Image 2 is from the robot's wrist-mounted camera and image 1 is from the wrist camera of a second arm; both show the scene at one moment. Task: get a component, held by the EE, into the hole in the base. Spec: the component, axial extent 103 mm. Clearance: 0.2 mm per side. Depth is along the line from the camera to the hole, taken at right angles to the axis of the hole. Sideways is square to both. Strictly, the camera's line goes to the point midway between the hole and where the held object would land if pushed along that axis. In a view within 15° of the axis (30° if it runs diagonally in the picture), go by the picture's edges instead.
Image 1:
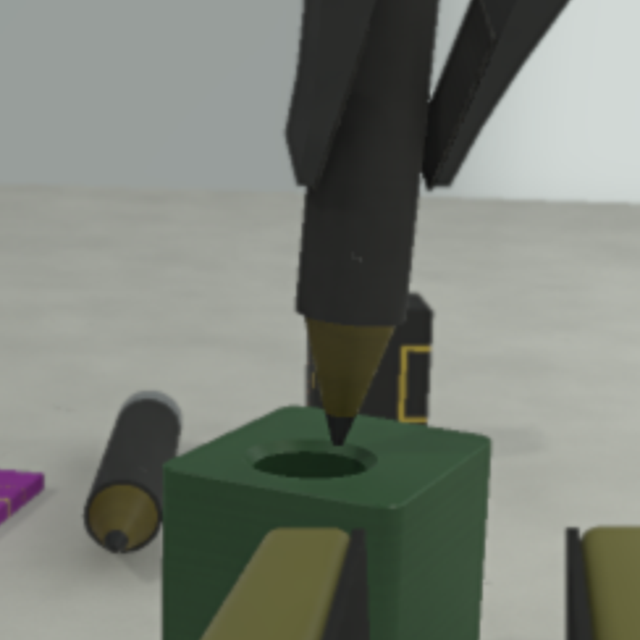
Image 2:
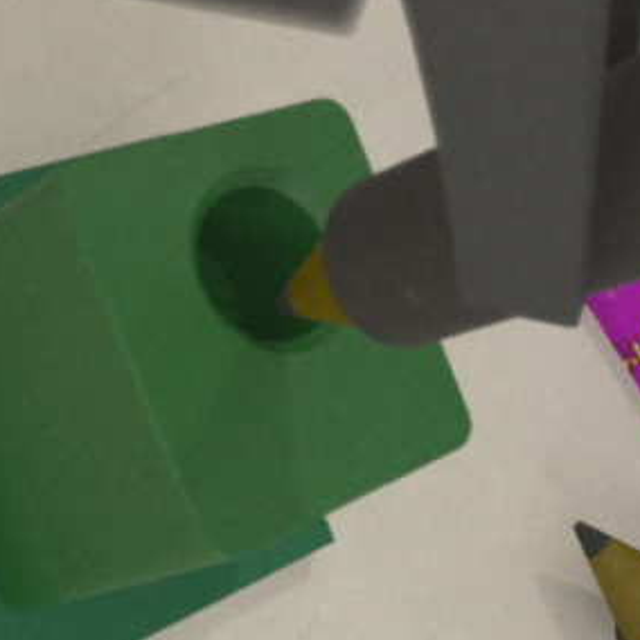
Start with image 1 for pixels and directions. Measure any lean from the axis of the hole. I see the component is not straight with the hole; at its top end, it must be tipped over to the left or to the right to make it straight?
It must be tipped to the left.
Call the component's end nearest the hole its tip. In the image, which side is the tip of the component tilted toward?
Left
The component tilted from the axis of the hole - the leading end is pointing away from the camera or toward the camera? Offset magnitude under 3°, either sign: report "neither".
neither
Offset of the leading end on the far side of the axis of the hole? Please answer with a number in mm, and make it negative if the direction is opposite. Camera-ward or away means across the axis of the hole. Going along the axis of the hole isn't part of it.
3
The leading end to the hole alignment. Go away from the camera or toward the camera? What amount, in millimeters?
3 mm toward
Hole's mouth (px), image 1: [310, 457]
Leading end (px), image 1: [337, 444]
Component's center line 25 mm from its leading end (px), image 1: [352, 293]
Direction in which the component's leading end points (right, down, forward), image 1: [-0.12, 0.97, 0.23]
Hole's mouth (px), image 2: [275, 259]
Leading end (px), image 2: [282, 304]
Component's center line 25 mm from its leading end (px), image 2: [417, 253]
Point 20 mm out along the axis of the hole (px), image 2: [382, 207]
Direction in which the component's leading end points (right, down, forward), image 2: [-0.65, 0.18, 0.74]
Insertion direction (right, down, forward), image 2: [-0.66, 0.23, 0.71]
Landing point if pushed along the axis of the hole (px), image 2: [276, 307]
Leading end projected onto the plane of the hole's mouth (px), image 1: [337, 452]
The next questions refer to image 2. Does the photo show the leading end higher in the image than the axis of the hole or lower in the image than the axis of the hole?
Lower
